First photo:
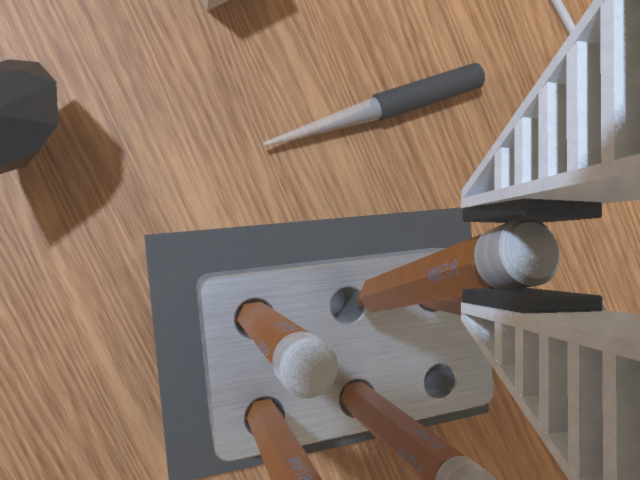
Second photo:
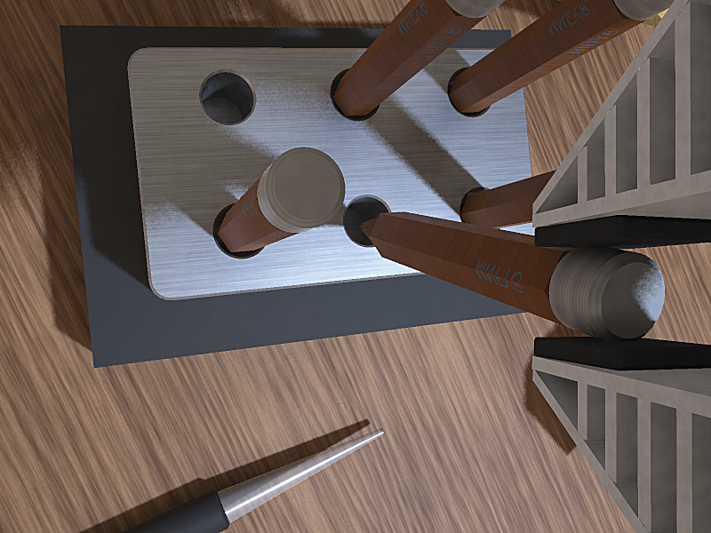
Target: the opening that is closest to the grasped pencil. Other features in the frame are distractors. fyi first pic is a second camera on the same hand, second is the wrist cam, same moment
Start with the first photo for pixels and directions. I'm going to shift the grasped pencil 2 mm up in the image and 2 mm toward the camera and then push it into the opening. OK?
Not yet. That move goes the wrong way. Tilt the grasped pencil's back end 9° down in the image and 5° away from the camera, pivoting on its leading end. Move the grasped pencil 2 mm down in the image and 2 mm toward the camera. Then slide it straight in.
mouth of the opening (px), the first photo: (348, 305)
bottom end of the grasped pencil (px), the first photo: (356, 301)
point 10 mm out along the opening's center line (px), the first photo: (358, 308)
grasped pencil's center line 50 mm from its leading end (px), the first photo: (422, 282)
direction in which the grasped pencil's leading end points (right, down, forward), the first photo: [-0.24, 0.20, 0.95]
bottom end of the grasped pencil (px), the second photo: (361, 225)
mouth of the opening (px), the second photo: (368, 220)
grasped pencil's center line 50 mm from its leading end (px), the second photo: (462, 253)
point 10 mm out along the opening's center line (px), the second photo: (382, 216)
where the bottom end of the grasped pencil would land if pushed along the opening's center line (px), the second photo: (359, 226)
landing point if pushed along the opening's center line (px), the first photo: (354, 300)
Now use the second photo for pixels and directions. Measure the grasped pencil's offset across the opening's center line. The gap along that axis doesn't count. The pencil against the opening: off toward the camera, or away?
toward the camera
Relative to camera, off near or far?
Near
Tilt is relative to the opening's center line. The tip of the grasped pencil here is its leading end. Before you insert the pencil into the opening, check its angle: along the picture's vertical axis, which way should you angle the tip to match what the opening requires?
Down
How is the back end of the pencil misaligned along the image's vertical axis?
Tilted down
